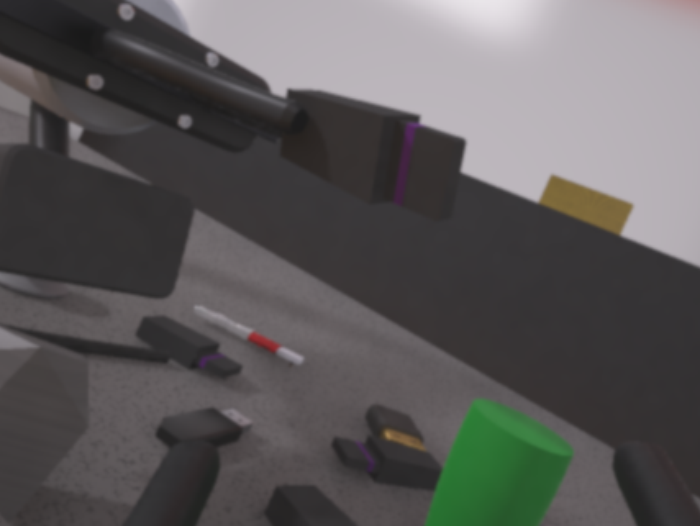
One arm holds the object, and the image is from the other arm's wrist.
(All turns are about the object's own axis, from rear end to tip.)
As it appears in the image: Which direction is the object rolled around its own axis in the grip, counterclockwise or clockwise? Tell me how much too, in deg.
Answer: 22° counterclockwise
